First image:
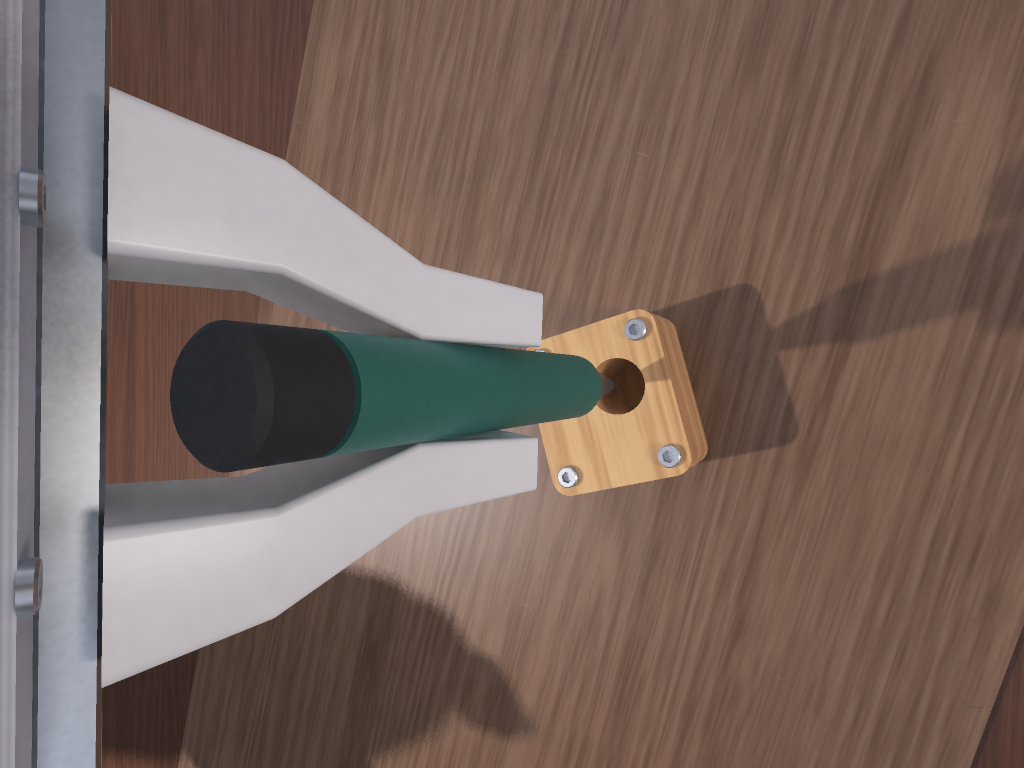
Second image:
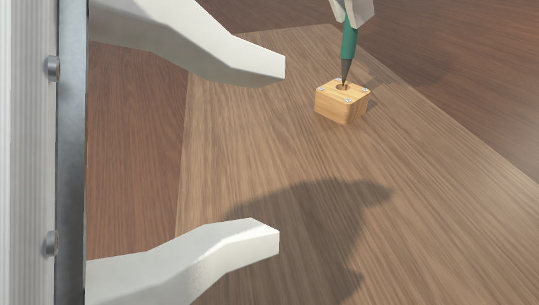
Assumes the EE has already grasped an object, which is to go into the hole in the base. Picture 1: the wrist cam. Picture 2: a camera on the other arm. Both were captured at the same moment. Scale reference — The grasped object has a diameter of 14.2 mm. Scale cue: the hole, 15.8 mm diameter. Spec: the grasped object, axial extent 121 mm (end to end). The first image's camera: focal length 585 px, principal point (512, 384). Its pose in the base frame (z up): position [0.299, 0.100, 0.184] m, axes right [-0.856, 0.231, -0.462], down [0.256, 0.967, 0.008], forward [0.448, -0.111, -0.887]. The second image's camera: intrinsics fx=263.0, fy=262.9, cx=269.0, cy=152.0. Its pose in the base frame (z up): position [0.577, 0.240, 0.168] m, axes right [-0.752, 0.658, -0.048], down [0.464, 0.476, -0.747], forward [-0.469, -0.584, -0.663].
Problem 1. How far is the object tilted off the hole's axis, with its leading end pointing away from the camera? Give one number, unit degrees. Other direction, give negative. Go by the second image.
0.0

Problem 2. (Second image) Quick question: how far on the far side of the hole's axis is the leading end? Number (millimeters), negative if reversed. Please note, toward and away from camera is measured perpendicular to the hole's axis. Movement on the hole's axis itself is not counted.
0
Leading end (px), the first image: (615, 385)
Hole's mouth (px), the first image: (616, 386)
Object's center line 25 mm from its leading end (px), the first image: (582, 386)
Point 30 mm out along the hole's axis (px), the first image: (577, 387)
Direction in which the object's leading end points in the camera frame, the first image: [0.46, -0.01, 0.89]
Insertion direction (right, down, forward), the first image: [0.46, -0.01, 0.89]
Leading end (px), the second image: (342, 85)
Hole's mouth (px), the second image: (342, 87)
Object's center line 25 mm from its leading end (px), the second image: (346, 63)
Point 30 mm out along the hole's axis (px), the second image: (346, 60)
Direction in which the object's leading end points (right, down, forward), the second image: [0.05, 0.75, 0.66]
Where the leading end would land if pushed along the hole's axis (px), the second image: (342, 87)
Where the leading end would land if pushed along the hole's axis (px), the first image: (616, 385)
